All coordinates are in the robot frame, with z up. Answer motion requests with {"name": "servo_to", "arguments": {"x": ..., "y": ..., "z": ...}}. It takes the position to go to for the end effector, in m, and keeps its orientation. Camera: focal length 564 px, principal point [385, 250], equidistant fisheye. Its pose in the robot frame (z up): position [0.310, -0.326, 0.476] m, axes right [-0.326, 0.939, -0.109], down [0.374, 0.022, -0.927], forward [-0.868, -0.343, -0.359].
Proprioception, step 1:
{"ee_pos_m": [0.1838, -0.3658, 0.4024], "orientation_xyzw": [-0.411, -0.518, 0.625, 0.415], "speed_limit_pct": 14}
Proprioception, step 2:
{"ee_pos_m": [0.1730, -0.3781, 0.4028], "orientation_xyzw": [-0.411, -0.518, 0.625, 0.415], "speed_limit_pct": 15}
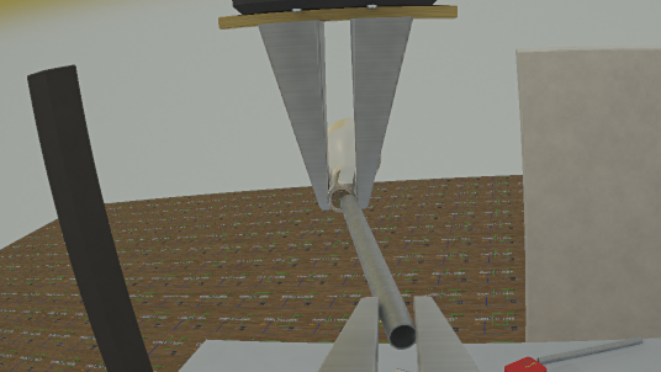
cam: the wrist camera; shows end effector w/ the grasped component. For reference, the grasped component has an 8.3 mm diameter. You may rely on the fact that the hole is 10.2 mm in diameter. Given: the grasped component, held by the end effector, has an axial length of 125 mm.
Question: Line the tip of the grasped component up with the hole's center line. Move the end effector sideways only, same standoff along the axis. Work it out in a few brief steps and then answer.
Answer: Now at [0.1730, -0.3781, 0.4028]
Move by [0.0012, -0.0033, 0.0010]
x: 0.1730 + 0.0012 = 0.1742
y: -0.3781 - 0.0033 = -0.3814
z: 0.4028 + 0.0010 = 0.4038
Answer: {"name": "servo_to", "arguments": {"x": 0.1742, "y": -0.3814, "z": 0.4038}}
